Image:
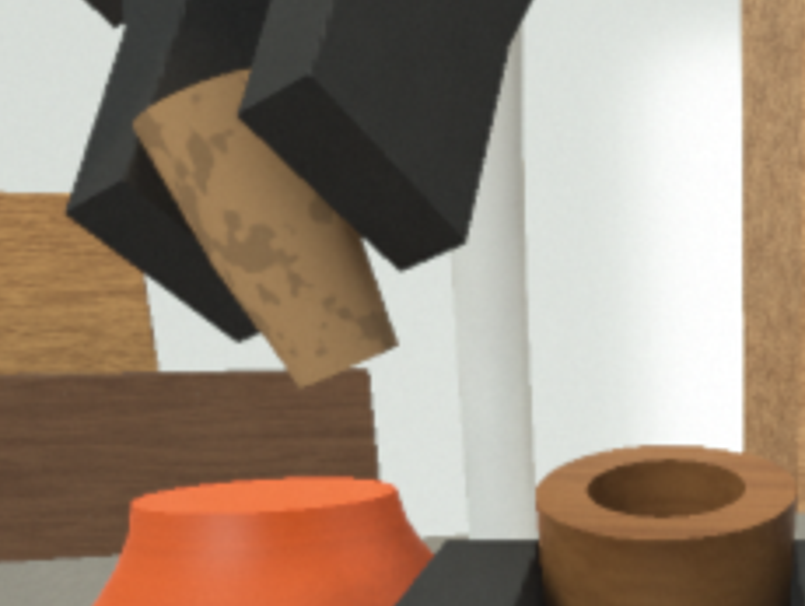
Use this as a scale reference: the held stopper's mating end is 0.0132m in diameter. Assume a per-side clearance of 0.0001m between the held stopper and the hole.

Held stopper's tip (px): (349, 366)
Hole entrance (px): (666, 486)
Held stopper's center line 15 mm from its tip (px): (268, 206)
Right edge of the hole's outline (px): (743, 480)
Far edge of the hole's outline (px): (653, 460)
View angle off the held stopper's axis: 89°
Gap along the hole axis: 6.2 mm
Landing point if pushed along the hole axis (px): (361, 429)
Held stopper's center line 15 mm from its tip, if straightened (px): (319, 195)

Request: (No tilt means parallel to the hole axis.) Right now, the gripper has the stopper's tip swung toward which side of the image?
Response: Right

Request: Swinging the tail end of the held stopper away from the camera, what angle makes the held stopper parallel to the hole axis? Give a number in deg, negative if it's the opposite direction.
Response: -10

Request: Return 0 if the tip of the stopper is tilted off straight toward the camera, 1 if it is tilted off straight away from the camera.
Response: 0

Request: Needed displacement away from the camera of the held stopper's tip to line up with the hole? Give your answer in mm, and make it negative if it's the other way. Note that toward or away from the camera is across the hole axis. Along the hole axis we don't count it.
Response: -21.7
